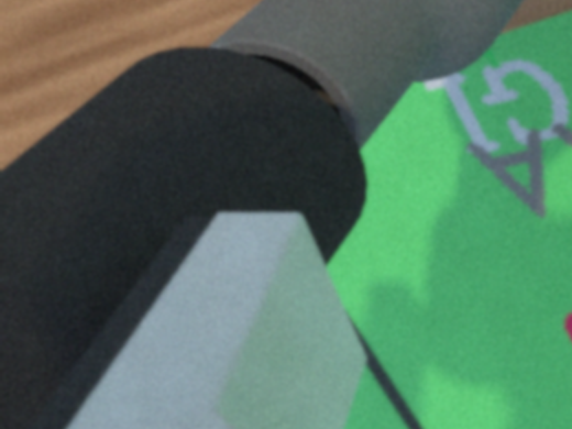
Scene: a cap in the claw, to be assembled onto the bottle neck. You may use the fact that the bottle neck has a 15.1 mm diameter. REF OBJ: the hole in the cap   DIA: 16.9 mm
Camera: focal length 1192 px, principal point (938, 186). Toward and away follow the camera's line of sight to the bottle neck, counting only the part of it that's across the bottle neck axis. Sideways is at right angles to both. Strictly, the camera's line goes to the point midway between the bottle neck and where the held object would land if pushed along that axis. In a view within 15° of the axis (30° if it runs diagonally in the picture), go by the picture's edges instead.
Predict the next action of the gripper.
It's lined up and straight, so guide it straight on.
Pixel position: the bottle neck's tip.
(271, 116)
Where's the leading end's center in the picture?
(239, 157)
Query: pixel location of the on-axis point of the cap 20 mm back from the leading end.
(101, 304)
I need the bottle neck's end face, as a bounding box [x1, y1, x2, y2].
[182, 39, 358, 186]
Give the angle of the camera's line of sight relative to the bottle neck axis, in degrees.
41
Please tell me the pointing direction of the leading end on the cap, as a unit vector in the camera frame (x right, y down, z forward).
[0.00, -0.54, 0.84]
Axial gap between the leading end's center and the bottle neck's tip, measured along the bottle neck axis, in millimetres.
6 mm
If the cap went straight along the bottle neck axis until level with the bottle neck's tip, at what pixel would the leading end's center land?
(272, 122)
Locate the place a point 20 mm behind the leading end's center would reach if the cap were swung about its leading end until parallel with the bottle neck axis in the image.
(101, 304)
